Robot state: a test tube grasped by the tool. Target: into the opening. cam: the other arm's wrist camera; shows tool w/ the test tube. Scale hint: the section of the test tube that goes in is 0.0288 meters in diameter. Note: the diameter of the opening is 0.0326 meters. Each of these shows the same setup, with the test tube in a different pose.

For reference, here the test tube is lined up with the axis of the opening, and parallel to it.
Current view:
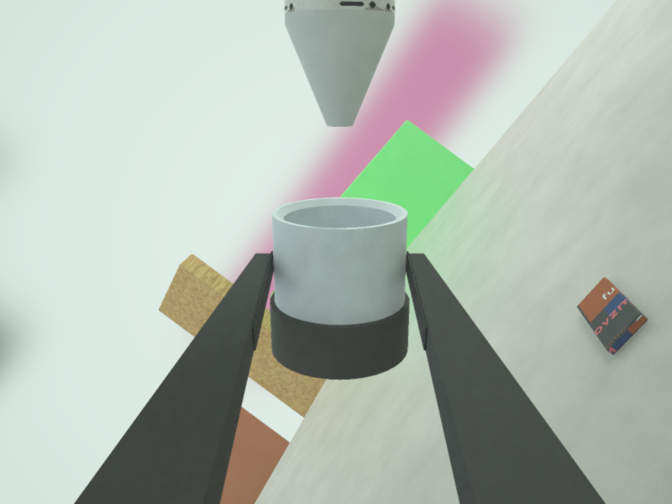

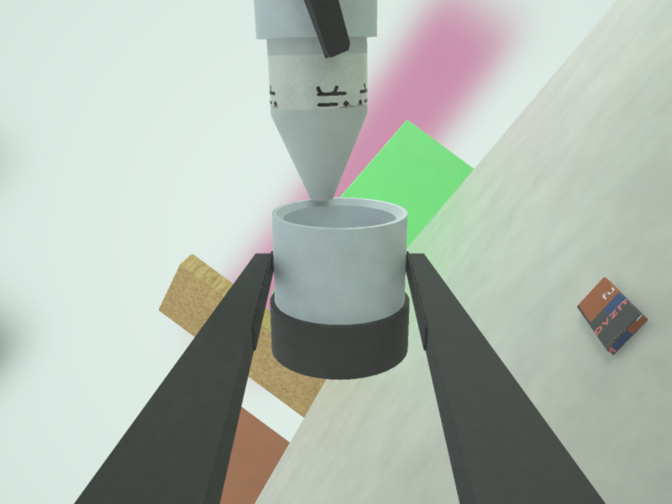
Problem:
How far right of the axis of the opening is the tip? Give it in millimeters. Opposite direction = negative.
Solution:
-5
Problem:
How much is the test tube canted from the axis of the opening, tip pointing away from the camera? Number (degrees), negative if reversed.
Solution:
+2
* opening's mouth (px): [339, 211]
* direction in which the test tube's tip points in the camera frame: [0.02, 0.95, 0.32]

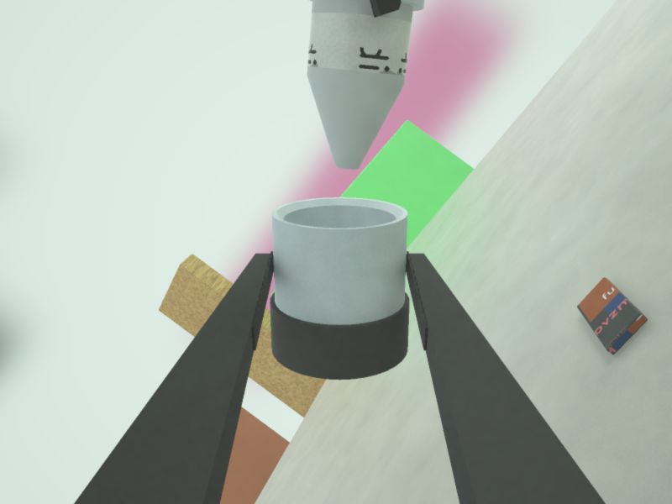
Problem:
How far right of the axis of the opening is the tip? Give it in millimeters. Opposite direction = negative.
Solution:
+2
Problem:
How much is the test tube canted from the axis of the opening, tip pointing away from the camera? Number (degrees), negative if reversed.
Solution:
0
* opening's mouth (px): [339, 211]
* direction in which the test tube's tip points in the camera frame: [-0.09, 0.95, 0.29]

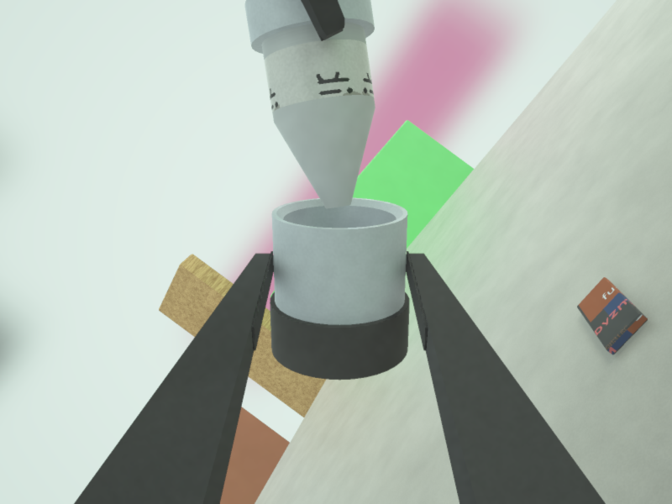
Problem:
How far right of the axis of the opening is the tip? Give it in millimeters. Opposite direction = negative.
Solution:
0
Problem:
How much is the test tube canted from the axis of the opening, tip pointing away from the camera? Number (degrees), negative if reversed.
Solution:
-11
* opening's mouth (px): [339, 211]
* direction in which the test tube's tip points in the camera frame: [0.15, 0.98, 0.10]

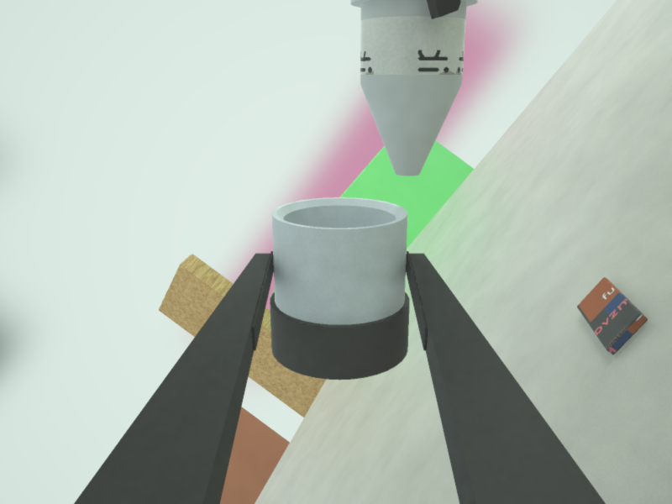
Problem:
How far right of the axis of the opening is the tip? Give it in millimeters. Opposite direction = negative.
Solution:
+20
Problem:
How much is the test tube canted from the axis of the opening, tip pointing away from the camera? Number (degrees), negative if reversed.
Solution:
0
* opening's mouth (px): [339, 211]
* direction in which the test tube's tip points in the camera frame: [0.00, 0.96, 0.29]
